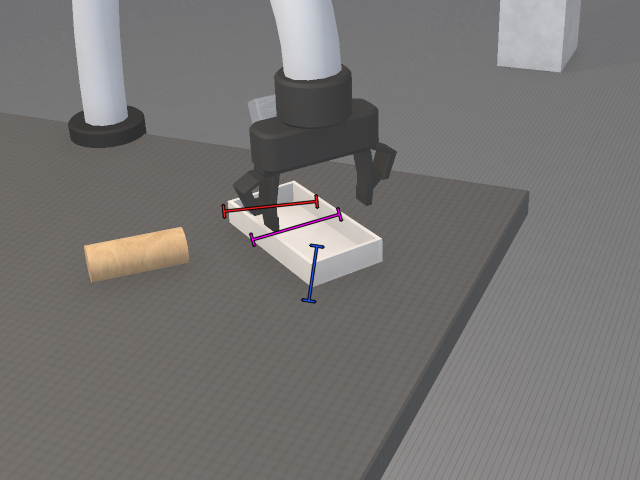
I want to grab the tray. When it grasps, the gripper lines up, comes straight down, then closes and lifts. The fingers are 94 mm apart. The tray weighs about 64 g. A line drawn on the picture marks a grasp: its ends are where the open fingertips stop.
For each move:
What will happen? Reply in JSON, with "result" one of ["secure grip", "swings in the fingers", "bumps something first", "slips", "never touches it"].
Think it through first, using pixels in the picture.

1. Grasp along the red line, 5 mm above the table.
Open fingertips: (223, 211) and (316, 201)
Way in: clear.
The fingers overlap it by 18 mm from their tips.
They meet a corner or a slope.
That's too steep for friction to hold.
Answer: {"result": "slips"}
